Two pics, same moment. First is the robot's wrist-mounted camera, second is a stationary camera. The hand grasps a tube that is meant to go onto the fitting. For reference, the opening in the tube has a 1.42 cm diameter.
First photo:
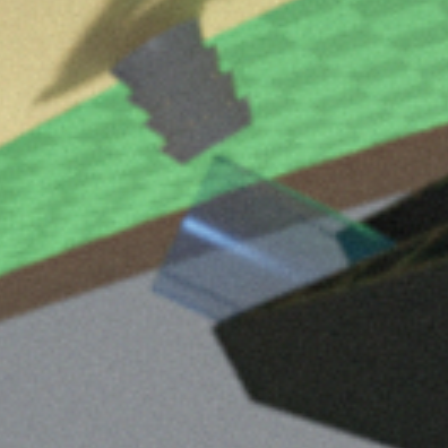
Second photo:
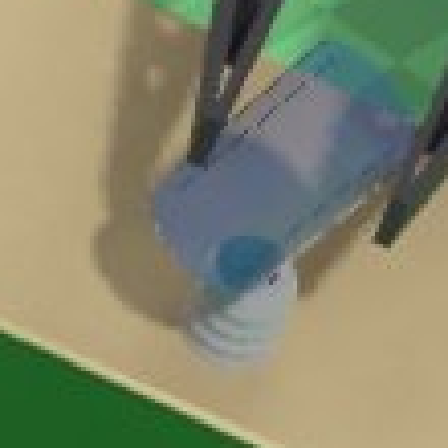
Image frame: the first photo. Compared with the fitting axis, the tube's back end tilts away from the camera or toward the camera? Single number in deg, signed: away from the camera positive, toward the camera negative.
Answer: -2
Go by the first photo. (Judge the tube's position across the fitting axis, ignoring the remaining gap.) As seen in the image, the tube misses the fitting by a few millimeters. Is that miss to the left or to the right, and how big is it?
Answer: To the left, 8.9 mm
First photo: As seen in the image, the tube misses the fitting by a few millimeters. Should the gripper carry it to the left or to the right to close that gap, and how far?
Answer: To the right, 8.9 mm
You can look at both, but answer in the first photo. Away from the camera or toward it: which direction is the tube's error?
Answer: Toward the camera.
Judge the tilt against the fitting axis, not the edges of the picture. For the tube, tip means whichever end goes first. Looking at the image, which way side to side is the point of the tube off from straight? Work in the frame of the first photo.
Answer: Left
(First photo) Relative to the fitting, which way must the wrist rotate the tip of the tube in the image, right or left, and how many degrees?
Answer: Right, 33 degrees
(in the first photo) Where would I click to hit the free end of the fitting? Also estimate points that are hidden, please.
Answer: (217, 145)
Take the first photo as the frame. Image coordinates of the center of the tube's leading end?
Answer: (182, 221)
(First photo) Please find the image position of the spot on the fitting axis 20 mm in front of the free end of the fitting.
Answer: (298, 277)
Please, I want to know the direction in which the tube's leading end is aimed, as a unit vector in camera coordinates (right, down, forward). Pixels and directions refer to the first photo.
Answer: [-0.90, -0.42, -0.07]
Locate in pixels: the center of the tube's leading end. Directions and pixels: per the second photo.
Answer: (201, 240)
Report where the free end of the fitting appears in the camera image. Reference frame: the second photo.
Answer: (255, 266)
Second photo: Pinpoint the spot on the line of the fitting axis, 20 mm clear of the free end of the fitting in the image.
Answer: (292, 176)
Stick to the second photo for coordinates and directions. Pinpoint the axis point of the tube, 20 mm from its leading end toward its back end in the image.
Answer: (306, 152)
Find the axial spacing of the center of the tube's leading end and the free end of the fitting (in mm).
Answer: 6.0
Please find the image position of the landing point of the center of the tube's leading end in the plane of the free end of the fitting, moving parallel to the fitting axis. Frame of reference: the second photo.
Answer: (191, 266)
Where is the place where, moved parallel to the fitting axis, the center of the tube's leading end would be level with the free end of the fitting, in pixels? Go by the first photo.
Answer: (157, 181)
